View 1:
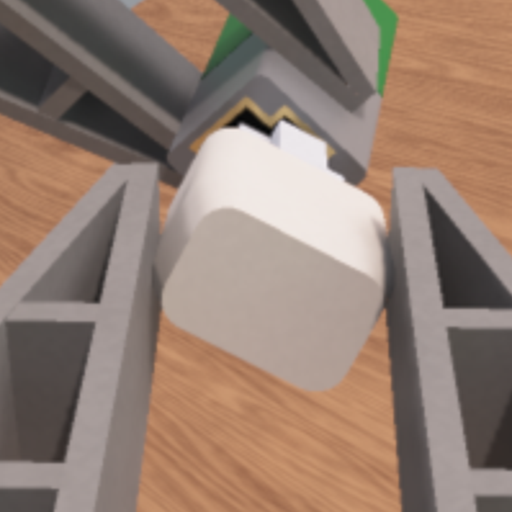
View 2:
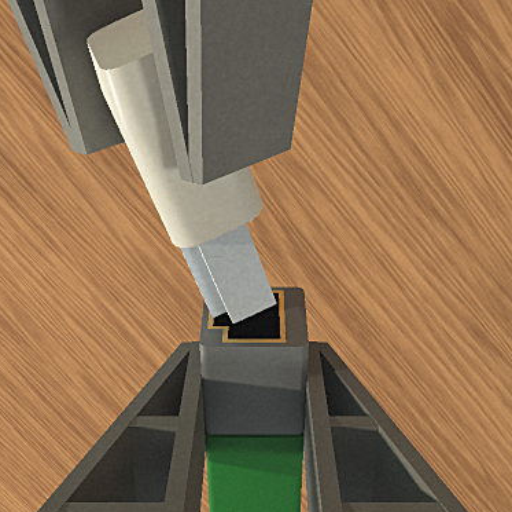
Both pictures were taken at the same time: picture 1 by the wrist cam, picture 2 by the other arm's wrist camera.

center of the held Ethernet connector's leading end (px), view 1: (276, 178)
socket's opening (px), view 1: (266, 166)
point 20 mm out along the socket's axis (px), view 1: (231, 276)
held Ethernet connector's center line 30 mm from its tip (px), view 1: (273, 270)
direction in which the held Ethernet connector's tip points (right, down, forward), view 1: [0.01, -0.30, 0.95]
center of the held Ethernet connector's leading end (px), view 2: (243, 293)
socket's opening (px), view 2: (254, 315)
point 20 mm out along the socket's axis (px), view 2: (253, 183)
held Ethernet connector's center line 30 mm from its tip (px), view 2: (162, 97)
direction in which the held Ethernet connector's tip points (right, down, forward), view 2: [0.30, 0.68, 0.67]
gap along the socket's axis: 0.31 cm
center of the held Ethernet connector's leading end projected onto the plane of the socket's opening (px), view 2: (244, 312)
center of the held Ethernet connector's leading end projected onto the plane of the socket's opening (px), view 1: (281, 162)

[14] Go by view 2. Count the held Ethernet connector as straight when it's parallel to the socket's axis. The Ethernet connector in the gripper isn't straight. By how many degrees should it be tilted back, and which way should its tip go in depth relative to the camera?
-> 6°, tip toward the camera

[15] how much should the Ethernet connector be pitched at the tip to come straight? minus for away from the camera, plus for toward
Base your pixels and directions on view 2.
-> +6°

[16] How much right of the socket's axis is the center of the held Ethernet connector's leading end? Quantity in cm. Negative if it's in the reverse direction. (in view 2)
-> -0.15

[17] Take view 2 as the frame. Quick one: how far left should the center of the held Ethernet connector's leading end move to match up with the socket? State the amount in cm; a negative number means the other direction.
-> -0.15

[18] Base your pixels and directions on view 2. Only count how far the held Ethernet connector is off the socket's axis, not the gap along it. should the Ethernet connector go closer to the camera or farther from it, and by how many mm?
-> closer to the camera, 0.8 mm

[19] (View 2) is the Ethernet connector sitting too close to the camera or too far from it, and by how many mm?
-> too far from the camera, 0.8 mm

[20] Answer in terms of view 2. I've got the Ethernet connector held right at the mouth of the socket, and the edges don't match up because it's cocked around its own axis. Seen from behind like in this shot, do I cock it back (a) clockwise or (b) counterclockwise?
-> a

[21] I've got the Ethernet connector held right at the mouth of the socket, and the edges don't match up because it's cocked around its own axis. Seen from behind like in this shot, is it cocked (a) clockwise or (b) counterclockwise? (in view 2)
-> b

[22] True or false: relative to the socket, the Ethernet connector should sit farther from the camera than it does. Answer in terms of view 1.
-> True

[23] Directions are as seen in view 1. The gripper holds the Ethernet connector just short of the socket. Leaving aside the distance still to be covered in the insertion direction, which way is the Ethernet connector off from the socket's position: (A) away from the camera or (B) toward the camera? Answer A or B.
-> B
